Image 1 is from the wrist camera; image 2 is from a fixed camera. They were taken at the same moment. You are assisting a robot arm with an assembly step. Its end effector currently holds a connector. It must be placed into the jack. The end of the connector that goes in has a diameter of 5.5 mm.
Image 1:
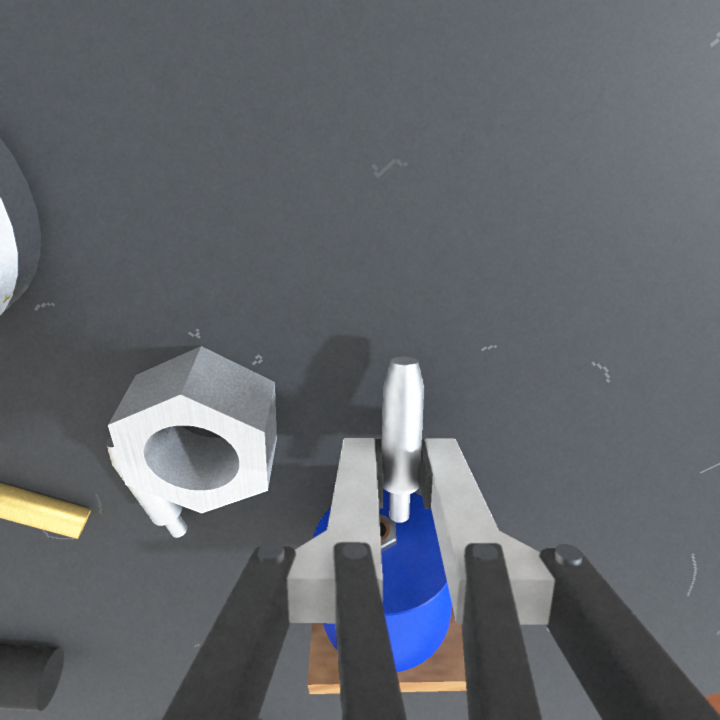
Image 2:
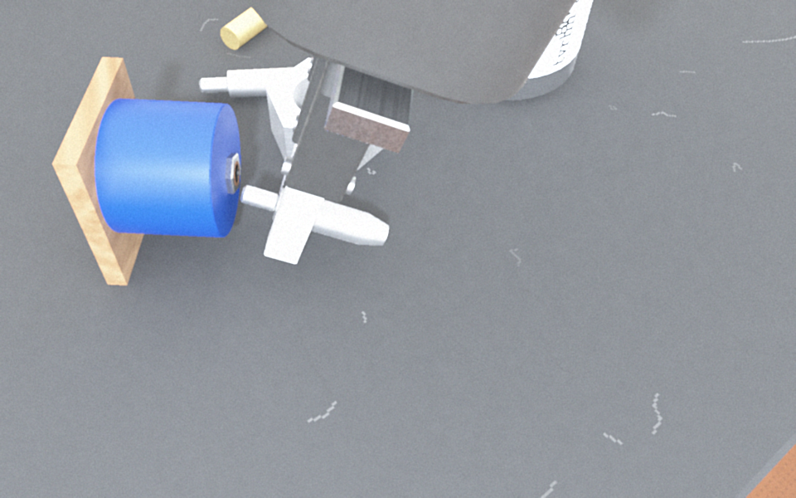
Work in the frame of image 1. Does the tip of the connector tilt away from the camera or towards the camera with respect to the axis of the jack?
Towards
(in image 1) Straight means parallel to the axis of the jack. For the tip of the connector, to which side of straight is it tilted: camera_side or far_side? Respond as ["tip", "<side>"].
["tip", "camera_side"]
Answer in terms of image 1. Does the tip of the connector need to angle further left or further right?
Further right
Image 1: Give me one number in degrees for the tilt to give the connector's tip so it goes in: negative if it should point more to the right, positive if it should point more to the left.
-2°
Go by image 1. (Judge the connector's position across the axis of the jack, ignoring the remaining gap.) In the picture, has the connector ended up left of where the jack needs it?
No
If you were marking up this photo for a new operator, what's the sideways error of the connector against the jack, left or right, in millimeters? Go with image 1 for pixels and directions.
Right, 6 mm
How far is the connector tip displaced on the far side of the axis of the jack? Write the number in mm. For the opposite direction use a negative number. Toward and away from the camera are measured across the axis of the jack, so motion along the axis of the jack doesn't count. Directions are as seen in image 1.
2
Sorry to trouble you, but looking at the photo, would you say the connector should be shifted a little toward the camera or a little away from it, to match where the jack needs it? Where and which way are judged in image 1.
toward
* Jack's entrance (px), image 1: (375, 529)
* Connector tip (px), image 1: (399, 518)
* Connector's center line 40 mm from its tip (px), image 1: (403, 382)
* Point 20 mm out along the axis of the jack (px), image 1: (373, 481)
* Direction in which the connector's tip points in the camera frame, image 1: [-0.01, 0.95, 0.32]
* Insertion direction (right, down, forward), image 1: [0.04, 0.80, 0.59]
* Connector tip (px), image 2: (241, 193)
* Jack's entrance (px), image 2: (236, 173)
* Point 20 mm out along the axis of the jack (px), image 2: (302, 176)
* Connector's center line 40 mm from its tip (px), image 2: (367, 230)
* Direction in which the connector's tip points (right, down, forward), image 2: [-0.94, -0.27, -0.22]
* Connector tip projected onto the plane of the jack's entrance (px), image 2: (233, 192)
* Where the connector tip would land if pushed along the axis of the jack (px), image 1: (399, 523)
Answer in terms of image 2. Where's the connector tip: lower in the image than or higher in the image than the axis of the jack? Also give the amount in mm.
Lower, 6 mm
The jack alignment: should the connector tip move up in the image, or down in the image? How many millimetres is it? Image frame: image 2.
Up, 6 mm
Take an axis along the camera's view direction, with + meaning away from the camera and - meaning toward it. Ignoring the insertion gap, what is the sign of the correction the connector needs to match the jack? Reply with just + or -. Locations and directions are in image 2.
+
